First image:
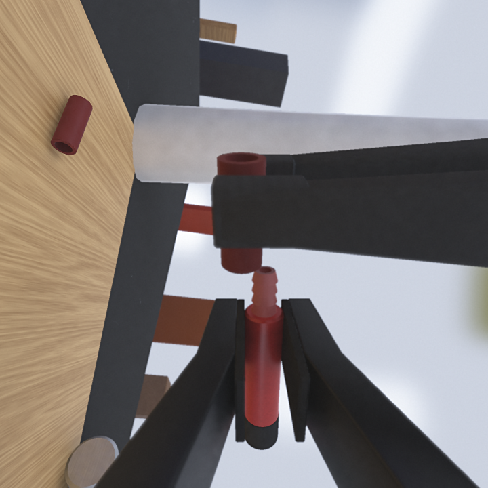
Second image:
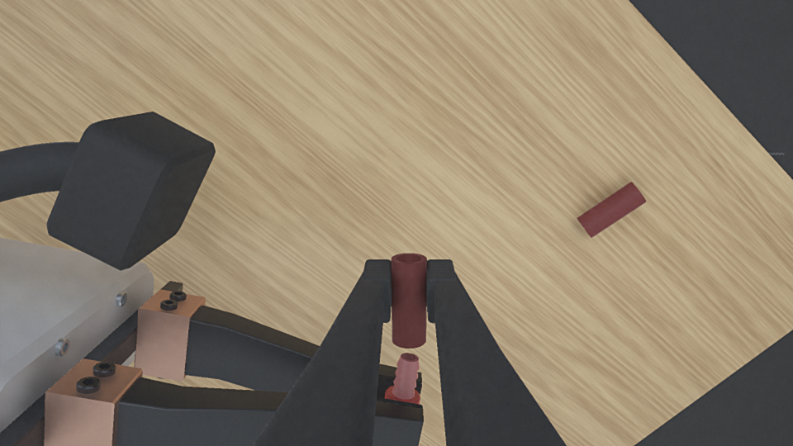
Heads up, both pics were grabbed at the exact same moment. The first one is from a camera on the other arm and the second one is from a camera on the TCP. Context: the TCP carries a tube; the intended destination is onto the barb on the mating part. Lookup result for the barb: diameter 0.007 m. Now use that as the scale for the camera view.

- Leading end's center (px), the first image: (241, 263)
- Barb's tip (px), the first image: (265, 270)
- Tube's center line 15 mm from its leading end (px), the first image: (241, 209)
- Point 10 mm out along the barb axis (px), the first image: (266, 233)
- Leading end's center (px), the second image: (409, 341)
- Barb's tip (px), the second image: (409, 357)
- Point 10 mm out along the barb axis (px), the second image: (415, 326)
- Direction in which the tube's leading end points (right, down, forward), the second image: [0.01, 0.97, 0.26]
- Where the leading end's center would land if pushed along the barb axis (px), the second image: (408, 347)
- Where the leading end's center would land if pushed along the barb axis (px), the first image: (241, 270)
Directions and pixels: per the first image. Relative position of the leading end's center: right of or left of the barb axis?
Left
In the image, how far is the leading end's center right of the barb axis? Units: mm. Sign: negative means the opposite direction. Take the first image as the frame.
-6
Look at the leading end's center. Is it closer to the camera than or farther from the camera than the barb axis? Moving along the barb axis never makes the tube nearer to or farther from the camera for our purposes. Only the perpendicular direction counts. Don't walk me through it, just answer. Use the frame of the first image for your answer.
Closer
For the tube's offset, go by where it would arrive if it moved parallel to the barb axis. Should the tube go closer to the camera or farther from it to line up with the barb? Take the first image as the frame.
Farther
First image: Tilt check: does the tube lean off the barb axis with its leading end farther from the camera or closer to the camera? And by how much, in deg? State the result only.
9° farther
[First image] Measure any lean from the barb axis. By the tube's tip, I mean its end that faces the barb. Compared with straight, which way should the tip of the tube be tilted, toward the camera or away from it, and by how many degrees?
Toward the camera, 9°
